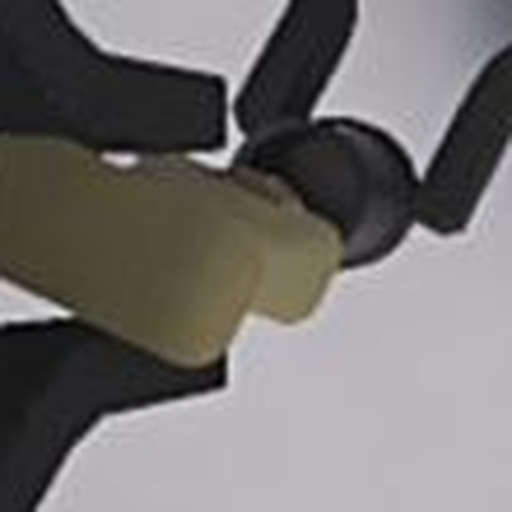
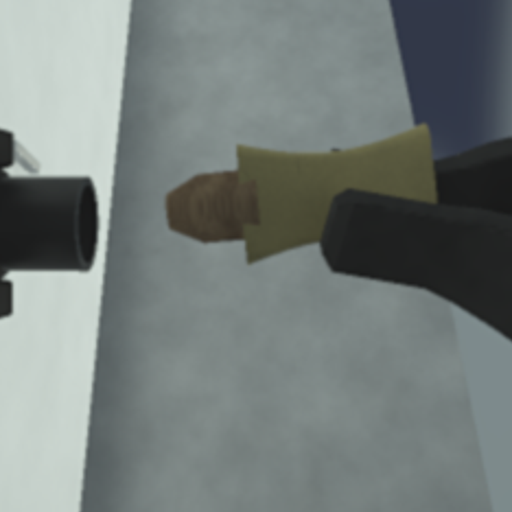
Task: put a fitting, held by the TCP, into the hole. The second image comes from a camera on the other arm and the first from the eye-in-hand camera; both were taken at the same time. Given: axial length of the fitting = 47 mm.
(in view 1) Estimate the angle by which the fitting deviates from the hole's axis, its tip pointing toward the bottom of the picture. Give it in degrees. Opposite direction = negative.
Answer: 0
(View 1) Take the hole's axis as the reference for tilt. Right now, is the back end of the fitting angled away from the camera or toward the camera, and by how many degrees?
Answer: Toward the camera, 6 degrees
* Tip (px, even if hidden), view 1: [257, 233]
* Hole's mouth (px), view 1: [296, 189]
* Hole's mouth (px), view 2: [88, 223]
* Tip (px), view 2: [168, 211]
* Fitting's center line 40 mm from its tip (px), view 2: [386, 191]
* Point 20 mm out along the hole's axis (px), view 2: [196, 224]
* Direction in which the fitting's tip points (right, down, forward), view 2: [-0.99, 0.09, 0.12]
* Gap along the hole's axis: 14 mm
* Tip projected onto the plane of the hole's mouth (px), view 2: [94, 211]
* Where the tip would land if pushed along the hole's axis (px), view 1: [297, 232]
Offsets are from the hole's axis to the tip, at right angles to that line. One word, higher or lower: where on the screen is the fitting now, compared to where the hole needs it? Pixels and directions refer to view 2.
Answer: higher
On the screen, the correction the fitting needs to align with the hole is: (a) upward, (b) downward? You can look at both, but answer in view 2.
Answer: (b) downward
